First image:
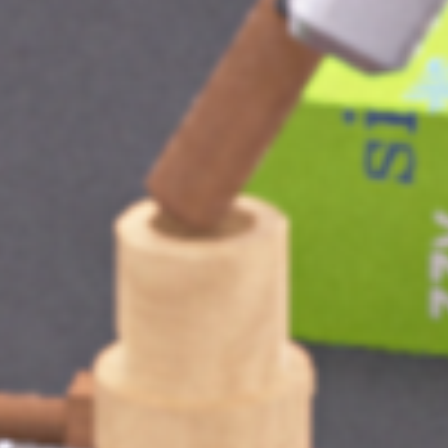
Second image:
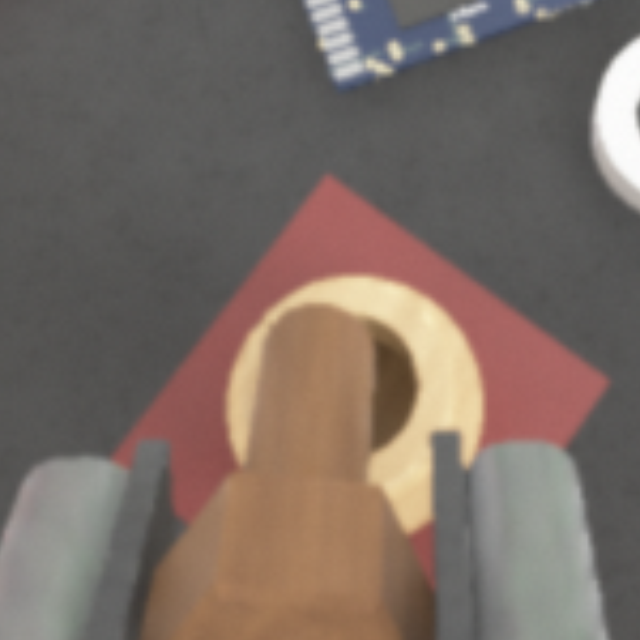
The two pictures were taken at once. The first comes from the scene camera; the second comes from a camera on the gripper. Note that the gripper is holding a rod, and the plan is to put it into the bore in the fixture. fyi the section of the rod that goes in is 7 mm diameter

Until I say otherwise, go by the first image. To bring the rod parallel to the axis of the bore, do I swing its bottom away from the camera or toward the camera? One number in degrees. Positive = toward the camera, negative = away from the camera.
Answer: -3
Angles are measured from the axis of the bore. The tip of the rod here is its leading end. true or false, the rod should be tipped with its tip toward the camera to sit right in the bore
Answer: false
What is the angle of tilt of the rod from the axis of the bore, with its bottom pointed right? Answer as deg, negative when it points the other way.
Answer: -32
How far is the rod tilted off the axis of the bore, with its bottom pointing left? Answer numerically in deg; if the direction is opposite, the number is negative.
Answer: 32
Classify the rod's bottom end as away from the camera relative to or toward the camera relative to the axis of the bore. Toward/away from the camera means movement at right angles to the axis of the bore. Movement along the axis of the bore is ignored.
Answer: toward
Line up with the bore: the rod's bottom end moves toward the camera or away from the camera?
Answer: away
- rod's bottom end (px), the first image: (176, 213)
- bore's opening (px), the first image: (202, 221)
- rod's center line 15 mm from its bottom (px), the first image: (276, 56)
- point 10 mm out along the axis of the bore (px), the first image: (201, 103)
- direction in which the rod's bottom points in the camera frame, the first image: [-0.50, 0.76, 0.41]
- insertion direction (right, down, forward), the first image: [0.04, 0.87, 0.49]
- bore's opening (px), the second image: (347, 385)
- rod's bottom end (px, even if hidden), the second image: (318, 347)
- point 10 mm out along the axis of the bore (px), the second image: (340, 366)
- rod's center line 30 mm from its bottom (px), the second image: (292, 620)
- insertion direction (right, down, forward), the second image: [0.00, 0.34, 0.94]
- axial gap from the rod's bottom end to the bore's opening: 1.5 mm
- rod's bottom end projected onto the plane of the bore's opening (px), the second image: (319, 350)
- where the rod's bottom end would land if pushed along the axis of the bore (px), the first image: (176, 230)
